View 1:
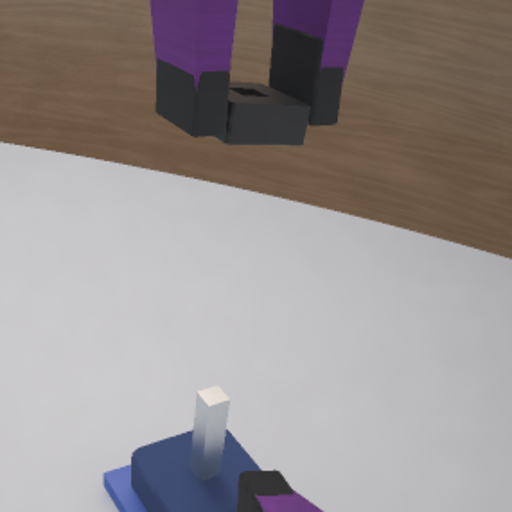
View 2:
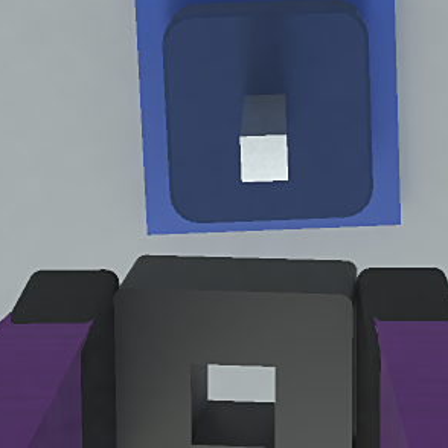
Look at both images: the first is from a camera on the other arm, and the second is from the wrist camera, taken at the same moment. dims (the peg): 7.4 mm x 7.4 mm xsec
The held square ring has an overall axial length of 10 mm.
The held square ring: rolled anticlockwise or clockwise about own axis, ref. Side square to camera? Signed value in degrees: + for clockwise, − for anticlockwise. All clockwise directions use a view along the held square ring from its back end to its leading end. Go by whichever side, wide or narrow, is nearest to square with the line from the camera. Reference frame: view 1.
-34.4
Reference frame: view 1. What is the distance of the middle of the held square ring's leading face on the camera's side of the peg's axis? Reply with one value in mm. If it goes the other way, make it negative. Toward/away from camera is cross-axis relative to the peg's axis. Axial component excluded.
-1
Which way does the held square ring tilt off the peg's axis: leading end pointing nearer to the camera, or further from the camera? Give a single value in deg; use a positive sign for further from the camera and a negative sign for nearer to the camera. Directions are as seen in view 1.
-3.8
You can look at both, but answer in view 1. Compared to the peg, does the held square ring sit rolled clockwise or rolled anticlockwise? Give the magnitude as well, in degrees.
clockwise, 2.0°
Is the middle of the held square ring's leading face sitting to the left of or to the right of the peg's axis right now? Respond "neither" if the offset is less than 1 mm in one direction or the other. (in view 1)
neither
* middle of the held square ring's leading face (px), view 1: [241, 130]
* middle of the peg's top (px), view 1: [213, 395]
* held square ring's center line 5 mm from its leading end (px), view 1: [245, 111]
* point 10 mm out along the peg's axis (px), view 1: [216, 369]
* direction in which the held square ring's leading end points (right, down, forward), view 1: [-0.11, 0.83, 0.54]
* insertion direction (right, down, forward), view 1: [-0.01, 0.81, 0.59]
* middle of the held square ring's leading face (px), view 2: [246, 363]
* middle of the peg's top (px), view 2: [264, 158]
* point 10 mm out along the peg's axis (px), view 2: [263, 174]
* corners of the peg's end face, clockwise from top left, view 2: [240, 136], [286, 134], [288, 180], [242, 182]
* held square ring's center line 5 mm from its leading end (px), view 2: [239, 384]
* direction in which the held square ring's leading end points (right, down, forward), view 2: [0.09, -0.14, 0.99]
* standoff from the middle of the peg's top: 82 mm
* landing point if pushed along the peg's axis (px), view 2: [258, 162]
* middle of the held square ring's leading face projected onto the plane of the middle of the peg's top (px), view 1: [215, 393]
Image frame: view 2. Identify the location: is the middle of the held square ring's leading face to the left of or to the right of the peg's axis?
left
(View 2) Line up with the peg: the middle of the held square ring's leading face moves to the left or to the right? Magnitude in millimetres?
right, 1 mm
